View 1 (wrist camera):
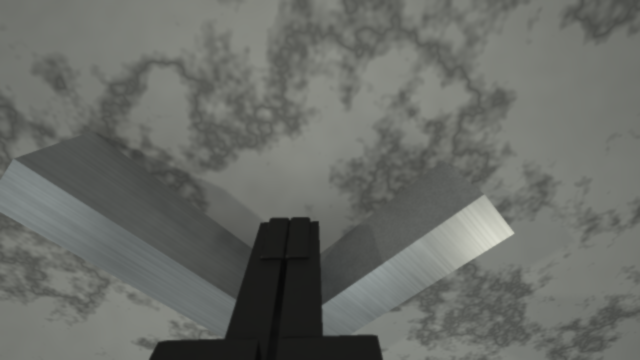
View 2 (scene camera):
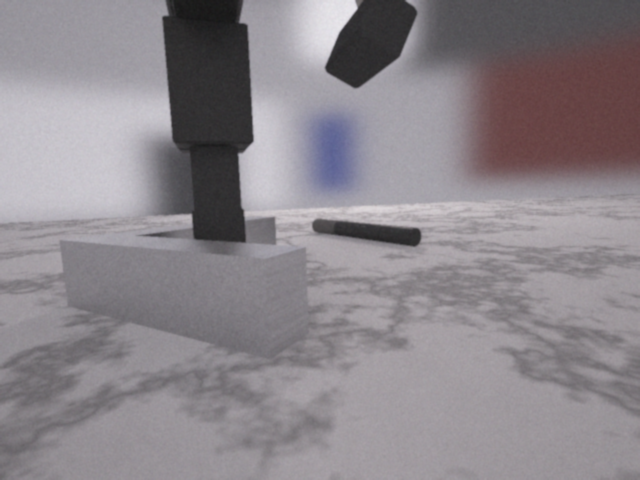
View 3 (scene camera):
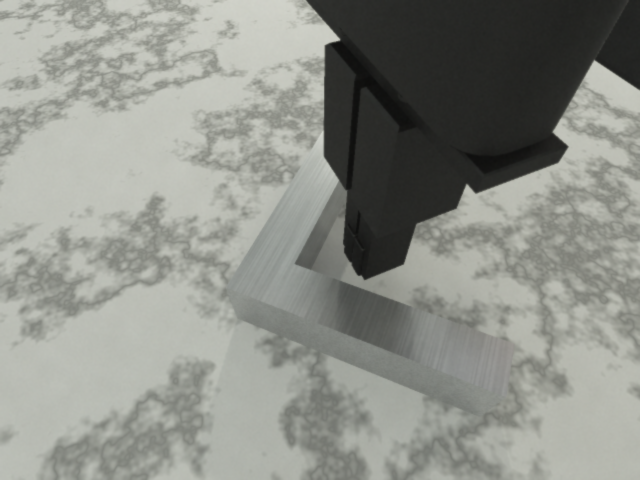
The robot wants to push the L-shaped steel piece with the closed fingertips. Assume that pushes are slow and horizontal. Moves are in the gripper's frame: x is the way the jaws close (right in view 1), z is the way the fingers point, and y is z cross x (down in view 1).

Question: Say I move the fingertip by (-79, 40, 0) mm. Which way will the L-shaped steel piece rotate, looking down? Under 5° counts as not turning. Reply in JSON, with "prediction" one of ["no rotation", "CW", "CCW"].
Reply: {"prediction": "CCW"}

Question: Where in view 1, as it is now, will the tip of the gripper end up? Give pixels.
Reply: (124, 314)

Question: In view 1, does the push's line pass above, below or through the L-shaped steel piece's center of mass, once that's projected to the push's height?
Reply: Above it
